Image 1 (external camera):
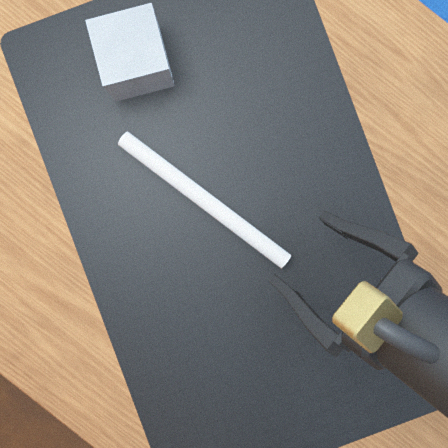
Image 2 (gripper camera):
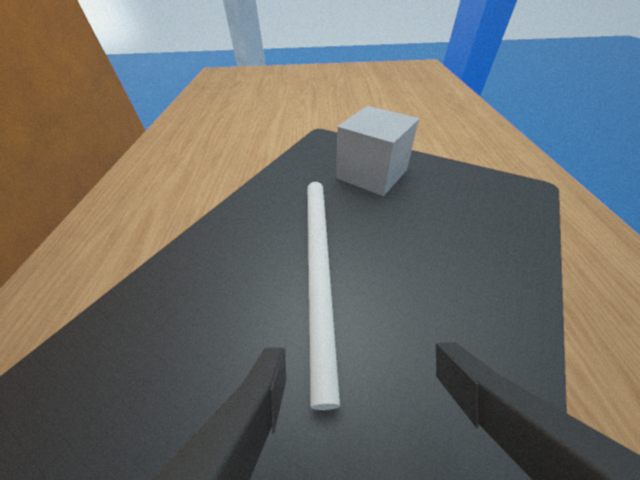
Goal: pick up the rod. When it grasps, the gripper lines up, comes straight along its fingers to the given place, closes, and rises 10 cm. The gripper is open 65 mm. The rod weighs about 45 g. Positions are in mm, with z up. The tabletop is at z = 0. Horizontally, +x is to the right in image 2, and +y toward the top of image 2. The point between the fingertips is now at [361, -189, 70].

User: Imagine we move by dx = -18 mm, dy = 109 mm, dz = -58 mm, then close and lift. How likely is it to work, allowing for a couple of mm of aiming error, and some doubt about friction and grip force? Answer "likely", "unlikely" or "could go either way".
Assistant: likely

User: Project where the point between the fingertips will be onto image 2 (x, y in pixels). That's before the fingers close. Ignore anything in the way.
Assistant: [321, 253]

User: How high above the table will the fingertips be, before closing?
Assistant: 12 mm

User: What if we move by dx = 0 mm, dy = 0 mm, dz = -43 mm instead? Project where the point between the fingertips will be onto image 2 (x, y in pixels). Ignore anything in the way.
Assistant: [353, 388]

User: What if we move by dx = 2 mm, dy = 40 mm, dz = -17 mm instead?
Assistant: [354, 300]

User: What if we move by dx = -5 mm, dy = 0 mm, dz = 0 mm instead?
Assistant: [349, 361]

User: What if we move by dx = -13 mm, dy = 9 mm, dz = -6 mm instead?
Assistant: [329, 346]

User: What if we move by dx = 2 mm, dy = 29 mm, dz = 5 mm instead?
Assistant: [358, 297]

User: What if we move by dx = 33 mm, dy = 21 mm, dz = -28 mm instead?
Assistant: [411, 339]

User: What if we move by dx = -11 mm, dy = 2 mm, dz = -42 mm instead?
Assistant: [334, 383]

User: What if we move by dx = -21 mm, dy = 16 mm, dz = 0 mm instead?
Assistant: [312, 327]
